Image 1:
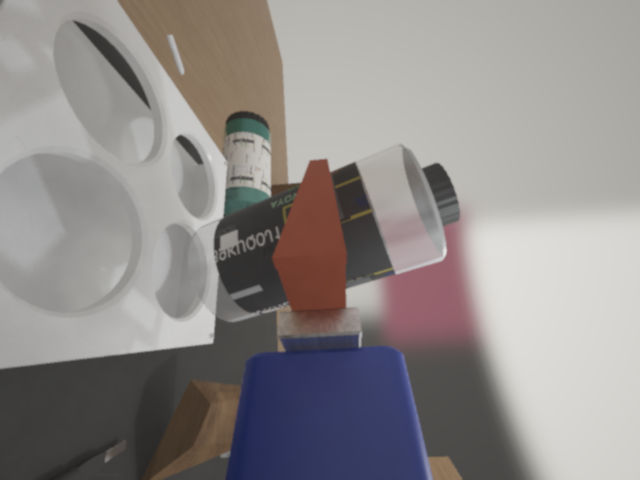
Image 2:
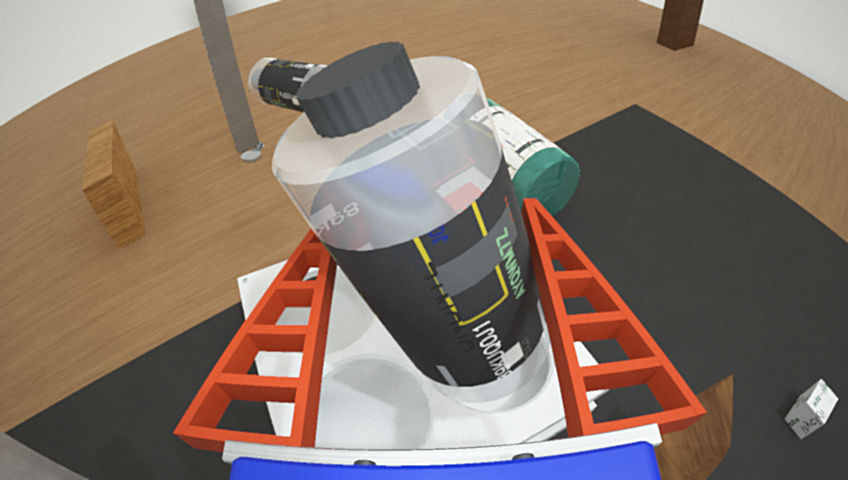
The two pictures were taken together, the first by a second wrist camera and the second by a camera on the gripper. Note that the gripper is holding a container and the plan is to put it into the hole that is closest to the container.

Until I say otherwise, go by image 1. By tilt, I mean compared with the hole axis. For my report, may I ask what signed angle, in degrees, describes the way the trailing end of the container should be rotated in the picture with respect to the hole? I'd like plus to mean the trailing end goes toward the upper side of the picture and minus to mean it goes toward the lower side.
-13.7°
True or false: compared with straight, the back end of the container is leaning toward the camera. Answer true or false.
true
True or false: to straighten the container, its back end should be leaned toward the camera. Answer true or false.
false
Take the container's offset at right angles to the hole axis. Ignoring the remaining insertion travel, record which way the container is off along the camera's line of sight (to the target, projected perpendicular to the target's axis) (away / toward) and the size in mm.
Toward, 14 mm
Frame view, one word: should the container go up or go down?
up
